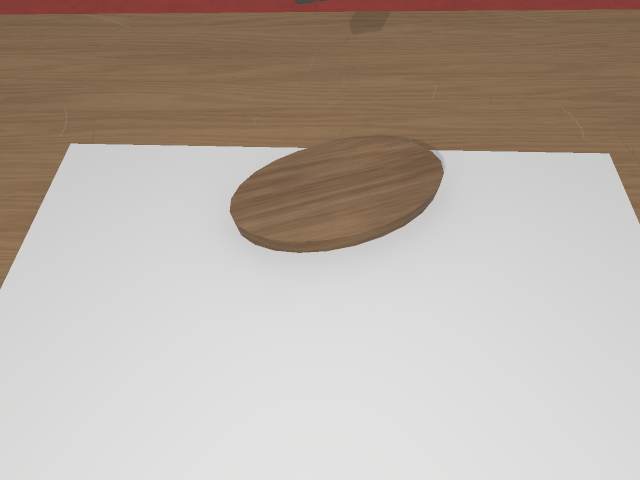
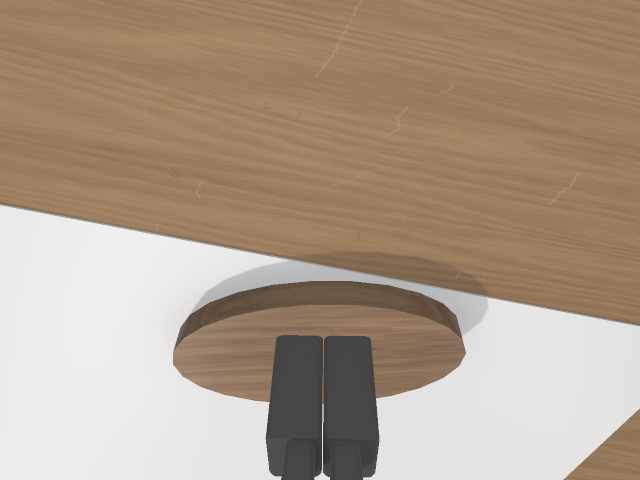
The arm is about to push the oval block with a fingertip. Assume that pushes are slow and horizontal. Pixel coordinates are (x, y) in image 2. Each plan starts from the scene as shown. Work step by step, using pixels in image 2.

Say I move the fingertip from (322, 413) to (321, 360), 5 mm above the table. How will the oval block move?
Center of mass: (317, 346)
Looking along the push, its line passes 2 mm right of the center of mass.
That leaves almost no lever to turn it.
Answer: It slides along with almost no turn.

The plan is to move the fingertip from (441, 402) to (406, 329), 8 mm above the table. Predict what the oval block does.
Center of mass: (317, 346)
Looking along the push, its line passes 35 mm right of the center of mass.
Pushing on the right turns it counterclockwise.
Answer: It slides, and turns counterclockwise by about 30° (seen from above).

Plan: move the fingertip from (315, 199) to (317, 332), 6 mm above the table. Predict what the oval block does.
Center of mass: (317, 346)
The line of the push goes through the center of mass.
That leaves almost no lever to turn it.
Answer: It slides along with almost no turn.
